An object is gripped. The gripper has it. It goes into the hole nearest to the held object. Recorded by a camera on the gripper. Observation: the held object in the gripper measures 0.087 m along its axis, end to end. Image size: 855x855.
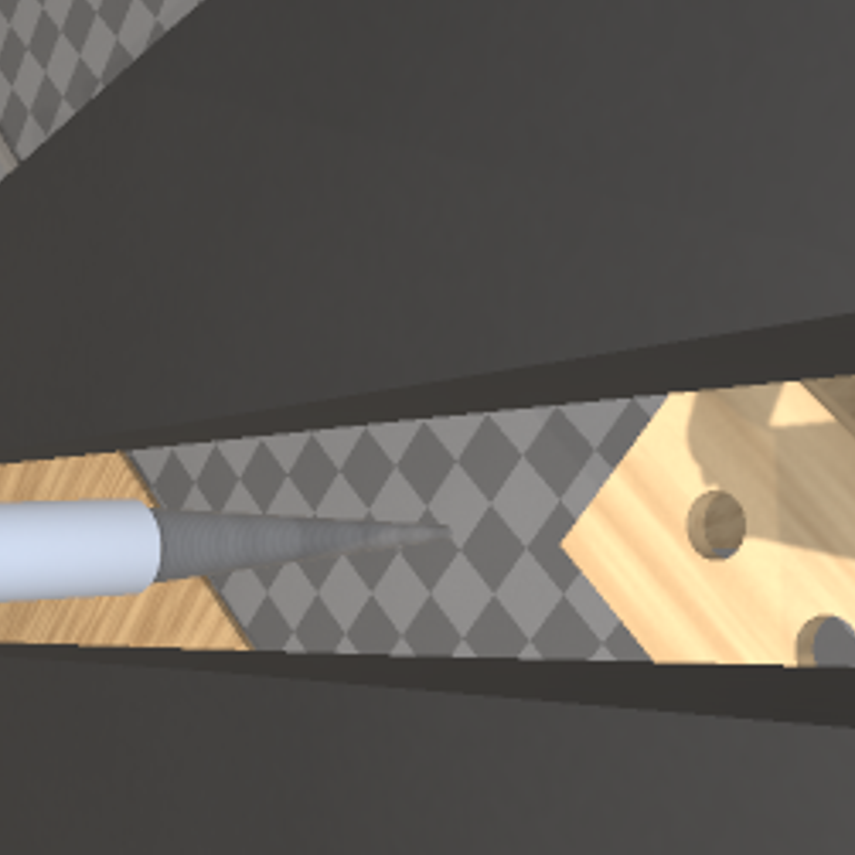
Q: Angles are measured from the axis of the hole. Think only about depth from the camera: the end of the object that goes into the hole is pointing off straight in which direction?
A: Away from the camera
